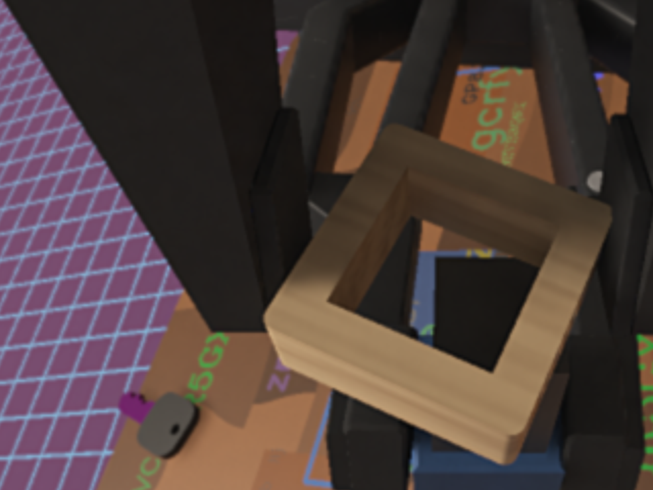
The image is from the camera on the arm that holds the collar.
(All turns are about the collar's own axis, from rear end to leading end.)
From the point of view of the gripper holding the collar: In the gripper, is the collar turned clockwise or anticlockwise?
clockwise
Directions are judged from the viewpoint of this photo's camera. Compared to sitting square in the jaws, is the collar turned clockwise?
yes
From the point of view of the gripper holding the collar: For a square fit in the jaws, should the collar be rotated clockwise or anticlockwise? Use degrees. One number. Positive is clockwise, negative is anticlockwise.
-24
